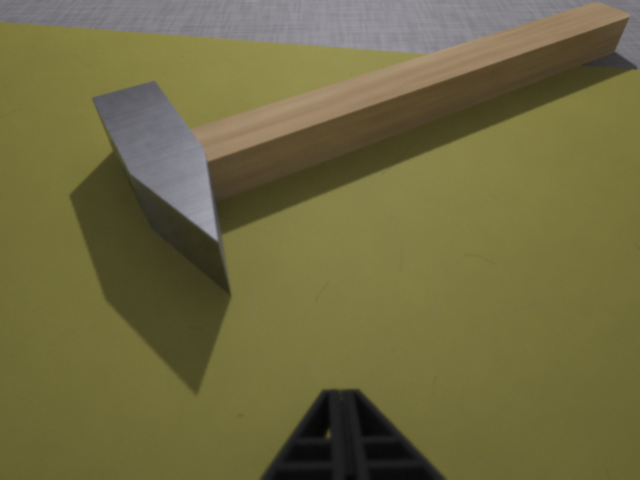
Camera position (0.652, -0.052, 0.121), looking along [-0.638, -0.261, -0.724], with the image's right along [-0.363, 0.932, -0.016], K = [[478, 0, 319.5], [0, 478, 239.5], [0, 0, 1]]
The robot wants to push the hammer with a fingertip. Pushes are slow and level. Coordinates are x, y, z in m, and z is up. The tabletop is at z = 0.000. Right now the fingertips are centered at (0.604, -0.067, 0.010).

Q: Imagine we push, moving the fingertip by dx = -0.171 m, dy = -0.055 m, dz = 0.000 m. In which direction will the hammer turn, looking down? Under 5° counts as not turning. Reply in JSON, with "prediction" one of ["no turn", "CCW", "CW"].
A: {"prediction": "CCW"}
